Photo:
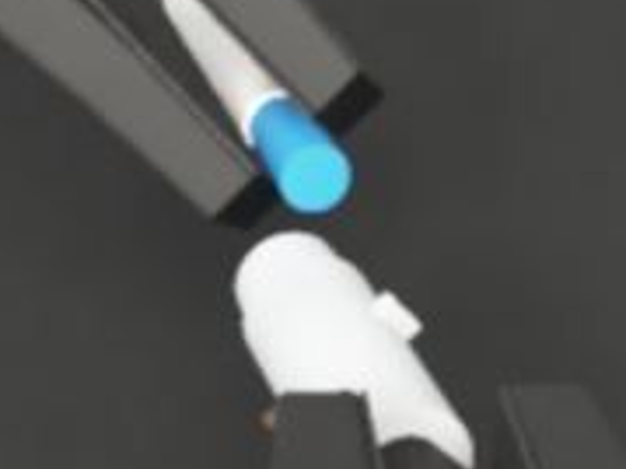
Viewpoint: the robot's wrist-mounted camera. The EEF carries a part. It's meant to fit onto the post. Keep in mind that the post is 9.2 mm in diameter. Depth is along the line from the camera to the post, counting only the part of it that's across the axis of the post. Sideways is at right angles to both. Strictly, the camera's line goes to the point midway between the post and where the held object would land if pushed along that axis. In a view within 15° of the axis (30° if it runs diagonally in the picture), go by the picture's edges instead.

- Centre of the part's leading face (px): (287, 281)
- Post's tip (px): (315, 178)
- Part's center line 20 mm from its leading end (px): (331, 353)
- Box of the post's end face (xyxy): [281, 145, 348, 210]
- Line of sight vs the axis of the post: 25.0 degrees
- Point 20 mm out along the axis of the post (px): (354, 235)
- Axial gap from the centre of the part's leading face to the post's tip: 2.4 mm
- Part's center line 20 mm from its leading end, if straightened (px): (324, 347)
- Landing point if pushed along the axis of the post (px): (283, 274)
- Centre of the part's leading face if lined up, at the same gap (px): (319, 184)
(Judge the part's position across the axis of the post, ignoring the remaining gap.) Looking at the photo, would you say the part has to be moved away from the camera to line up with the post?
No
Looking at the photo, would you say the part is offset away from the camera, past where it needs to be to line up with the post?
Yes
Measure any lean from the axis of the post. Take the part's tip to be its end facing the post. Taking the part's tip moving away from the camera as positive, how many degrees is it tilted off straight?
-3.5°
